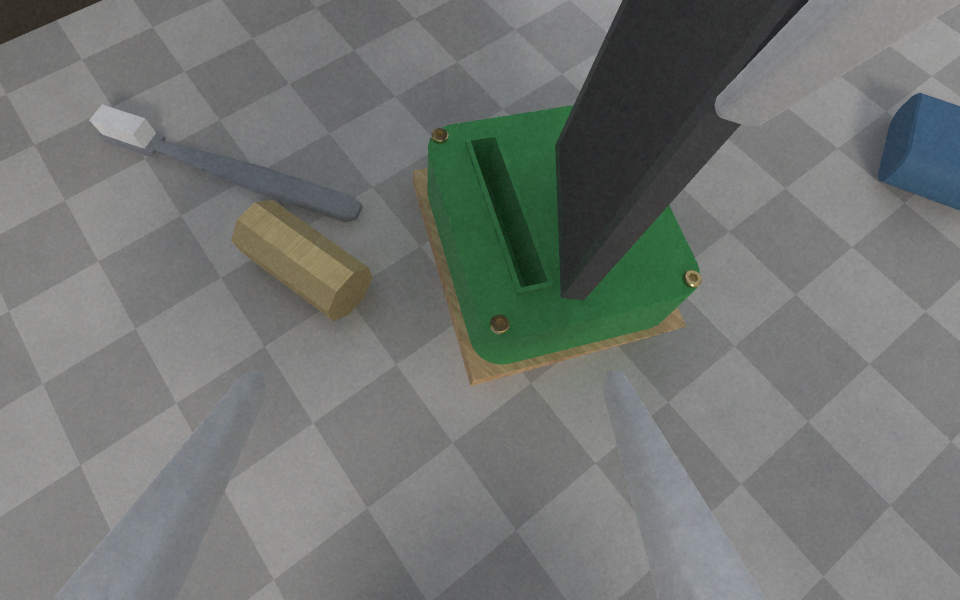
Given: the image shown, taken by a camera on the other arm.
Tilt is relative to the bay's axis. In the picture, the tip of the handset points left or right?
left
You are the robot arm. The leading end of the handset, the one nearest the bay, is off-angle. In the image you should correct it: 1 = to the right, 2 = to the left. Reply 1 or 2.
1
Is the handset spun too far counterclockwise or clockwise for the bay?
Clockwise
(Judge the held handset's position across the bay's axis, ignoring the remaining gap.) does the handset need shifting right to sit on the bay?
no
